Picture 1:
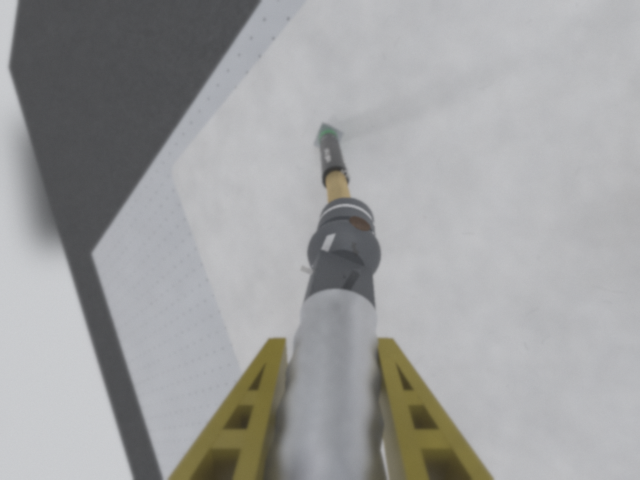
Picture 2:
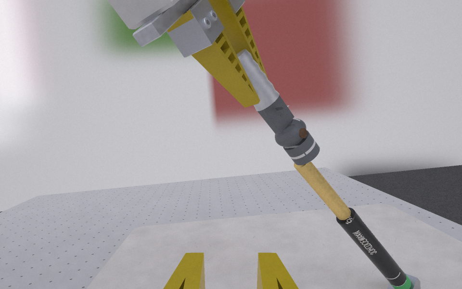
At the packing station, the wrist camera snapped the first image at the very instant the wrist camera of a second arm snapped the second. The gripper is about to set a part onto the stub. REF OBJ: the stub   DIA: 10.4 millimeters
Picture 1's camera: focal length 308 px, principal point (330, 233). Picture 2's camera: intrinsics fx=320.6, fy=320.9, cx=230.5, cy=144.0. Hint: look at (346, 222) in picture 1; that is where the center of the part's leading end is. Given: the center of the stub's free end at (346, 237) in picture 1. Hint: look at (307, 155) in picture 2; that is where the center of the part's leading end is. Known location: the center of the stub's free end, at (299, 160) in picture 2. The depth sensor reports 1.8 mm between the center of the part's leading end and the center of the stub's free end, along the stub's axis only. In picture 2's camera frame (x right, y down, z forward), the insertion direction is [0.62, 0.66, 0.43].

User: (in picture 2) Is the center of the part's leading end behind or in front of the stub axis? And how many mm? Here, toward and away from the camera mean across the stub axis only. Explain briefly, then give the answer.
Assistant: Picture 2: leading end at (307, 155), stub at (299, 160)
Picture 1: leading end at (346, 222), stub at (346, 237)
Let g be the gap along the axis, d the offset away from picture 2's camera, and s the offset to the right in picture 2
s ≈ 5.7 mm
In picture 2 it looks -0.7 mm out along the axis: 0.81 g + 0.58 d - 0.01 s = -0.7
In picture 1 it looks 1.1 mm across the axis (right is positive): -0.91 d - 0.41 s = 1.1
Solving: g = 1.9 mm, d = -3.8 mm
Answer: in front, 3.8 mm

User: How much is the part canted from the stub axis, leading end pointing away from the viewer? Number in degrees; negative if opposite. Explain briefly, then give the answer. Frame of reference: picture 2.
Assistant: Leading end at (307, 155)
50 mm back along its center line: (260, 92)
If it were straight, that would be at (260, 97)
The difference has a component of 4.4 px away from the viewer
At about 0.68 px/mm, that's 4.4 / 0.68 = 6.5 mm
Its rear end leans asin(6.5 / 50) = 7° that way, so its leading end points toward the viewer
Answer: -7
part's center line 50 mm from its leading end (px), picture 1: (335, 347)
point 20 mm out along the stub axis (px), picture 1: (352, 271)
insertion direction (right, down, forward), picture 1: [-0.04, -0.47, 0.88]
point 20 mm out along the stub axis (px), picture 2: (281, 139)
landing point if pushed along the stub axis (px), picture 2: (308, 157)
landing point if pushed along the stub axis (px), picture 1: (346, 219)
